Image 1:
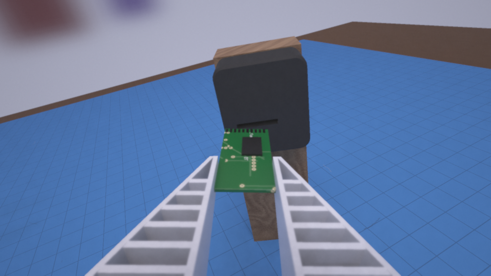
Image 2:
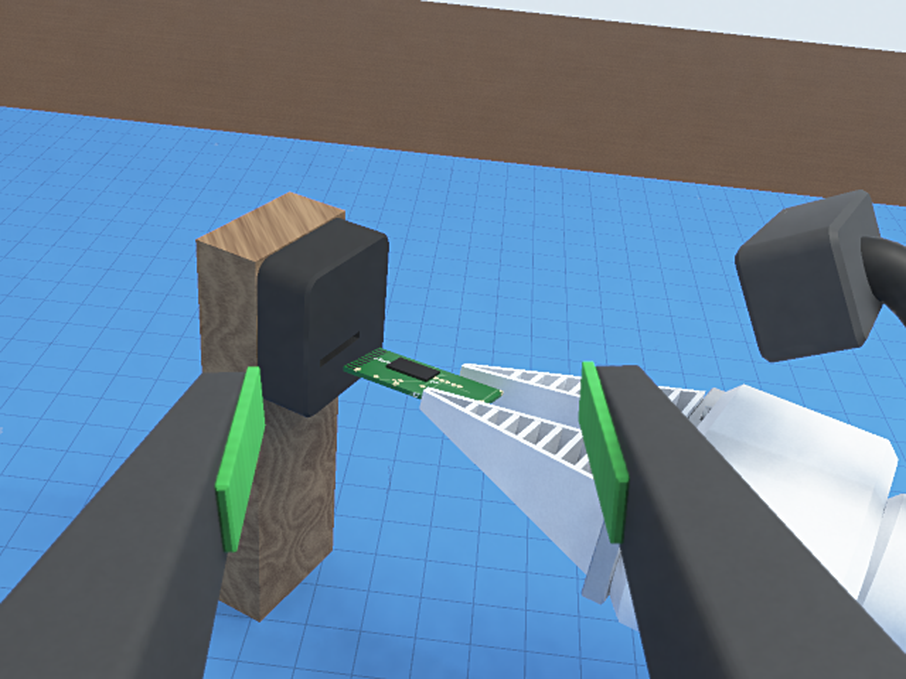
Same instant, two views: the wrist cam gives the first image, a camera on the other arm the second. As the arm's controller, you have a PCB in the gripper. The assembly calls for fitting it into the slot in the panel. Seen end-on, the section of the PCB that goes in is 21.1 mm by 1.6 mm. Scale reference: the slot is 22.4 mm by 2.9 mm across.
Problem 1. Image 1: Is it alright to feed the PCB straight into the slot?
No. Swing the PCB's tail end 2° further from the camera, pivoting on its tip. Roll it 10° anticlockwise, as seen from its tail end. Shift the PCB 6 mm to the right and 3 mm further from the camera. Then slide it straight in.
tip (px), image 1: (246, 130)
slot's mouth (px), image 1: (257, 124)
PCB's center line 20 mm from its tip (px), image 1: (245, 151)
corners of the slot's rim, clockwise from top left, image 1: (236, 124), (277, 118), (278, 123), (237, 129)
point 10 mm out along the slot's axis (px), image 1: (257, 133)
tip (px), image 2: (361, 358)
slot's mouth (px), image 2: (340, 349)
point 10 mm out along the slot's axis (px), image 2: (365, 359)
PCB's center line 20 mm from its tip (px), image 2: (415, 378)
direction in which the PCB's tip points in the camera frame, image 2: [-0.87, -0.29, 0.41]
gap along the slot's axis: 12 mm
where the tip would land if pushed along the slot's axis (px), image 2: (331, 346)
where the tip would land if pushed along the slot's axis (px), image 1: (246, 119)
